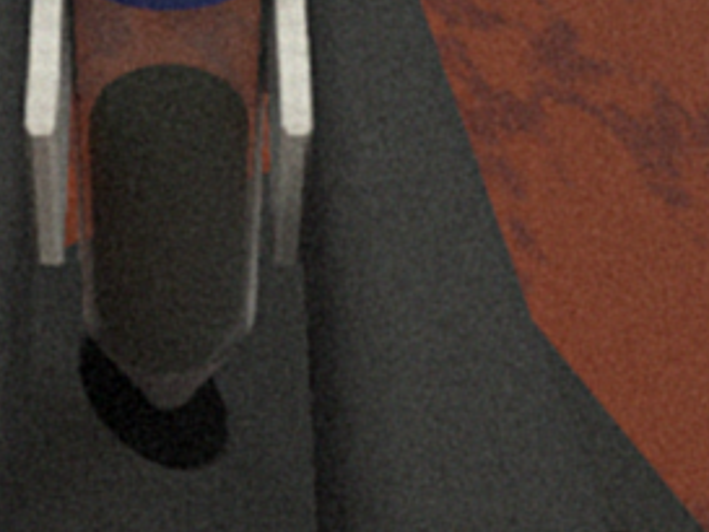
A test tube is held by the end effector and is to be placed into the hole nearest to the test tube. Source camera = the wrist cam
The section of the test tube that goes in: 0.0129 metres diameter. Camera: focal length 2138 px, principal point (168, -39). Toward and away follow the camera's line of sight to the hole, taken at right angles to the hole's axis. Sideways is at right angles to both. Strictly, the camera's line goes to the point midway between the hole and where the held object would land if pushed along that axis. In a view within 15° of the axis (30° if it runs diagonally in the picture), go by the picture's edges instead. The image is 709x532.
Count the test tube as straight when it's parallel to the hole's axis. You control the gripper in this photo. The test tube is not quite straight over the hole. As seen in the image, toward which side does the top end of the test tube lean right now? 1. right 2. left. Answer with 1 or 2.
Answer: 2

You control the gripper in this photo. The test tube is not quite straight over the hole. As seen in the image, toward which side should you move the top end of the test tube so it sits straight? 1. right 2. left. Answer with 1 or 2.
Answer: 1

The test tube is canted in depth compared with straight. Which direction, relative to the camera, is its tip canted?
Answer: Away from the camera

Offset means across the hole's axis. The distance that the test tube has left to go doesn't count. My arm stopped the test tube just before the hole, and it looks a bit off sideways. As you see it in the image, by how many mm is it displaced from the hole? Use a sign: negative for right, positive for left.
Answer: -0.7 mm

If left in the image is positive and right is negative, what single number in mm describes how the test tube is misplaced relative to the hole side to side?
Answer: -0.7 mm
